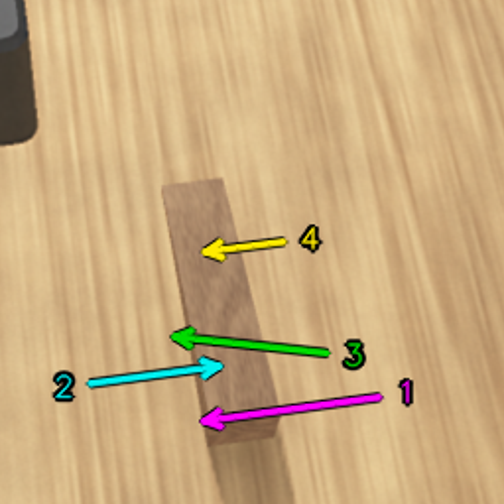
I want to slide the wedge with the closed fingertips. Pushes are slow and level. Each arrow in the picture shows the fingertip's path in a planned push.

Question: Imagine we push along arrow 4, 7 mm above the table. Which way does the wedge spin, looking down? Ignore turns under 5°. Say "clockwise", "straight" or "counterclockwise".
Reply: counterclockwise
